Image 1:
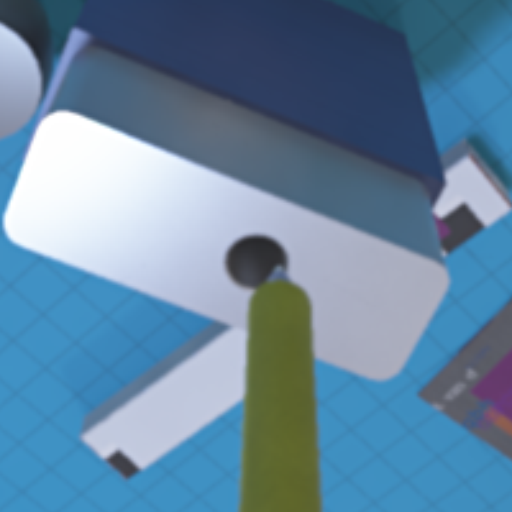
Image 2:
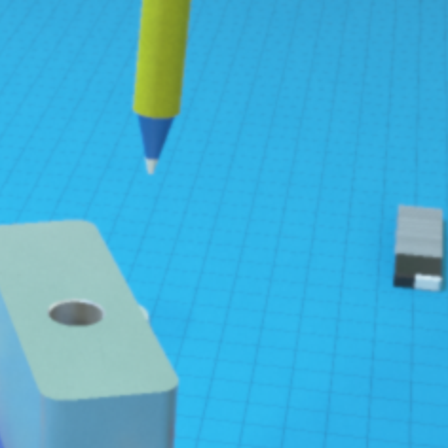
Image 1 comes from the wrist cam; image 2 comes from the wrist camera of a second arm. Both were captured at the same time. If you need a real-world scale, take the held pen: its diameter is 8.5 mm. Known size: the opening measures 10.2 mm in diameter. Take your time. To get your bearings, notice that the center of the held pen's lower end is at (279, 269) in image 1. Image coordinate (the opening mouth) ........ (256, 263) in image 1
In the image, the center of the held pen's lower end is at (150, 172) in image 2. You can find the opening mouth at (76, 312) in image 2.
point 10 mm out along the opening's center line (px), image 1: (255, 293)
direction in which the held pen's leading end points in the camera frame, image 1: [0.00, -0.40, 0.92]
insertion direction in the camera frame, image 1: [0.00, -0.44, 0.90]
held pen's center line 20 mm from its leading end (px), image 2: (160, 69)
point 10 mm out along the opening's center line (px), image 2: (77, 265)
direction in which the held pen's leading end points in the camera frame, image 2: [-0.04, 0.90, 0.43]
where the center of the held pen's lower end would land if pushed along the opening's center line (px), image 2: (144, 302)
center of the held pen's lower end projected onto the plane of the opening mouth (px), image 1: (279, 189)
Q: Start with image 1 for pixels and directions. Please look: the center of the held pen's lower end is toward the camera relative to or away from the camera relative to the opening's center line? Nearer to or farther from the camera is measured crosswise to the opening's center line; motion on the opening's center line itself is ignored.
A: toward
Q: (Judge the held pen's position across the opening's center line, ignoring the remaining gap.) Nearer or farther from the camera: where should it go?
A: farther
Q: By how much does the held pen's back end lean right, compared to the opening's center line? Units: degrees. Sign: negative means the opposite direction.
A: 0
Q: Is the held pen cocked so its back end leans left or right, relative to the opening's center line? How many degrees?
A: 0 degrees
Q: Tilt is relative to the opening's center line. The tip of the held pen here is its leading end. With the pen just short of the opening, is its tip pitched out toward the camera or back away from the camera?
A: Back away from the camera
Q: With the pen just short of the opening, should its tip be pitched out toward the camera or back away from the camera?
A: Out toward the camera
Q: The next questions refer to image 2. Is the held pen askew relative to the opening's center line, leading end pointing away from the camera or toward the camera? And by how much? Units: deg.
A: 2 degrees toward
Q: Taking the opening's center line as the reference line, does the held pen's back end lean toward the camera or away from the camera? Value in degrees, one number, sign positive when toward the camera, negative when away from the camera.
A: -2
